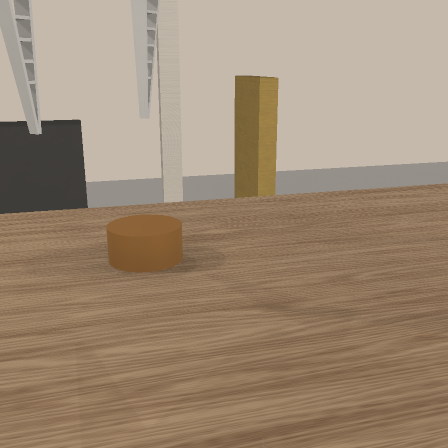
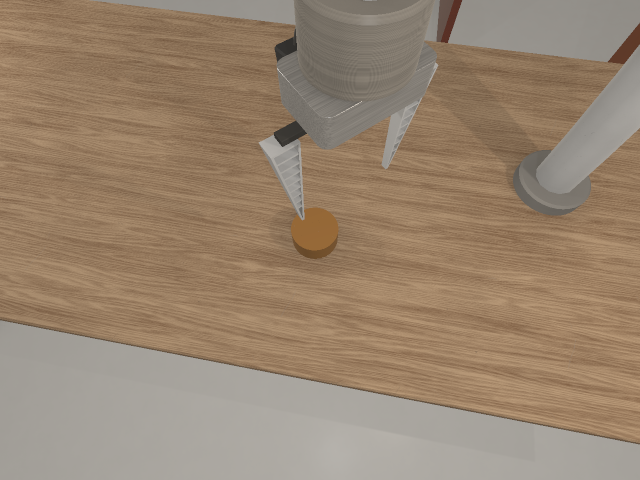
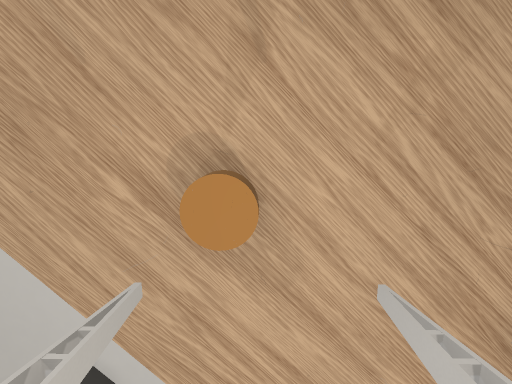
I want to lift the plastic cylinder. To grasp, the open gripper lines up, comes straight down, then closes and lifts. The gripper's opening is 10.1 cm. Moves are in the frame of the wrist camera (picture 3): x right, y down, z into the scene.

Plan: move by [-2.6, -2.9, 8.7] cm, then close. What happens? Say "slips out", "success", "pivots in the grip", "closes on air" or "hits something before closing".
success

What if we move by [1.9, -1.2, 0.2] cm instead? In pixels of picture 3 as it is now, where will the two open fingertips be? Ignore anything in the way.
[187, 261] and [419, 262]

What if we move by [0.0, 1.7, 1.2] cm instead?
[153, 315] and [365, 317]

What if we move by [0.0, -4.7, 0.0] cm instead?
[142, 179] and [377, 180]

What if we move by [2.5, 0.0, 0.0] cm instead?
[199, 289] and [435, 291]

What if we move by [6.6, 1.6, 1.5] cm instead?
[289, 310] and [498, 312]

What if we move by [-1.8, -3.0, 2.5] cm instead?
[128, 214] and [319, 215]

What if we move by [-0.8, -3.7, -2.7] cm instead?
[83, 207] and [392, 208]

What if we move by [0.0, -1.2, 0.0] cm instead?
[142, 262] and [377, 264]
